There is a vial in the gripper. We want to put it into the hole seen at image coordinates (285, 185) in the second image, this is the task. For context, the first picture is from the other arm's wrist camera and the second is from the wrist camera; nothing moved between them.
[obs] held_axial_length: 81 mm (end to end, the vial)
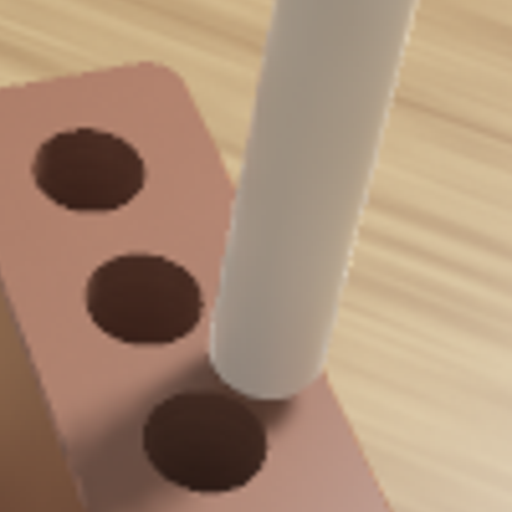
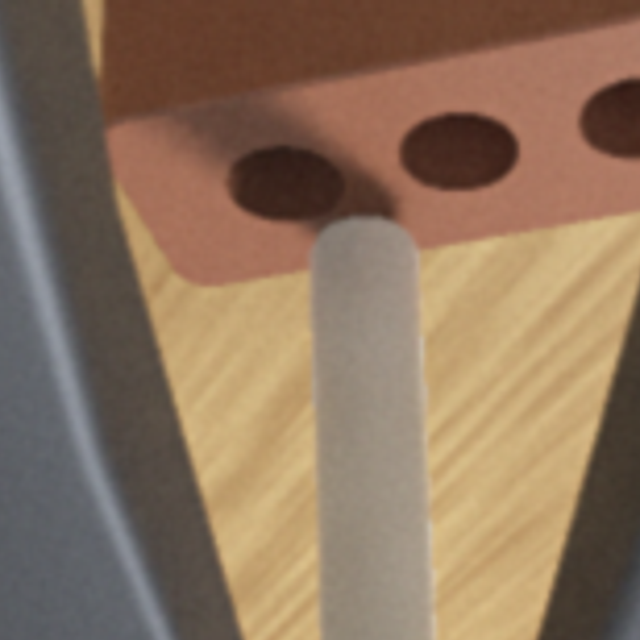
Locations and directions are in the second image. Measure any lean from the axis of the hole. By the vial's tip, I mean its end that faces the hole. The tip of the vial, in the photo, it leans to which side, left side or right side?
left
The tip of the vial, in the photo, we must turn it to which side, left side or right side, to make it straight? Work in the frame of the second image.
right
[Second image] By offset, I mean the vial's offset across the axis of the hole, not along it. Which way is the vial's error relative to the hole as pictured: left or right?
Right
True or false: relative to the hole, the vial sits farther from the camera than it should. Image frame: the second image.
True
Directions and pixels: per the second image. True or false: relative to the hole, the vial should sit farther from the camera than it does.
False
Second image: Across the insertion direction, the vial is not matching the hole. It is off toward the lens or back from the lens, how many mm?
Back from the lens, 4.6 mm.
